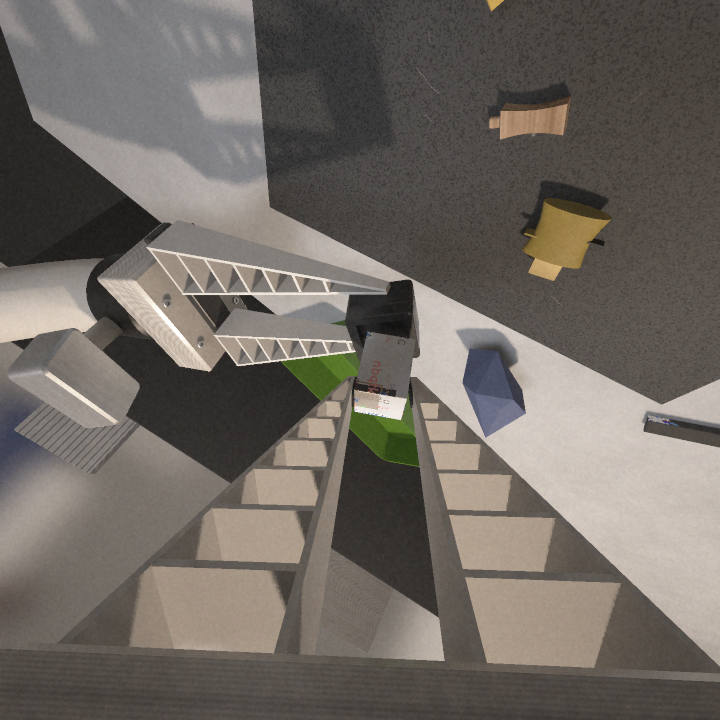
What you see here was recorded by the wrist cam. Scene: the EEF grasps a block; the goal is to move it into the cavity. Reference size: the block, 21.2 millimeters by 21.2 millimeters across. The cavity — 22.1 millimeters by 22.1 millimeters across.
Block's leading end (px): [389, 348]
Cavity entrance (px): [383, 339]
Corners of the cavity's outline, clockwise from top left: [355, 325], [403, 320], [410, 353], [366, 357]
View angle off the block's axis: 56°
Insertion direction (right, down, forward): [0.07, -0.76, 0.64]
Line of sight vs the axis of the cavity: 47°
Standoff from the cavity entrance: 5.5 mm
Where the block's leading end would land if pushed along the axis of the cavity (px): [389, 340]
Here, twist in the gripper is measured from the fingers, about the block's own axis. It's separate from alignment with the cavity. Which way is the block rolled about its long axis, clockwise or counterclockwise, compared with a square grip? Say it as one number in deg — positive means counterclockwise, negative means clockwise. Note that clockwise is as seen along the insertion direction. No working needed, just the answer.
-3
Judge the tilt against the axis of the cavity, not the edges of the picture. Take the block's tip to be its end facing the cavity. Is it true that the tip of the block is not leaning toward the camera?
No
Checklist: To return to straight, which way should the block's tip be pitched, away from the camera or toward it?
The tip should be pitched 8° away from the camera.
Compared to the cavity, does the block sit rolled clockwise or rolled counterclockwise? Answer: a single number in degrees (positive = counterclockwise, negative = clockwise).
-15
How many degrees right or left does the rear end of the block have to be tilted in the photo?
7° right.
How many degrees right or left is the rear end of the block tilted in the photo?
7° left.
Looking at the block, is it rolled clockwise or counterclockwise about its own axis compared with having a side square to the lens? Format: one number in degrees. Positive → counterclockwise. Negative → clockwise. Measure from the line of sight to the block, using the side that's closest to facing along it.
1
